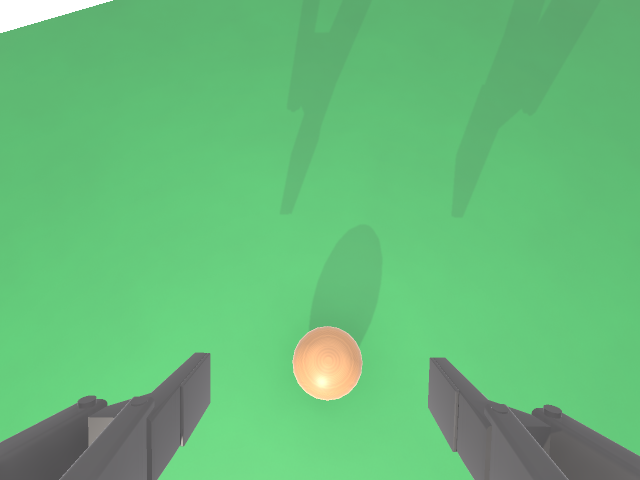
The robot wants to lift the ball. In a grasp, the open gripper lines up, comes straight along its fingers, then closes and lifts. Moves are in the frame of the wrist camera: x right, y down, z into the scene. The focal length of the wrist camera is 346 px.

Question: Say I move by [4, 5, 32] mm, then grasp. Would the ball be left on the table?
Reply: No

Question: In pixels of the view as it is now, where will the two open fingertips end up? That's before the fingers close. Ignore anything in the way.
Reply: [238, 362] and [416, 365]
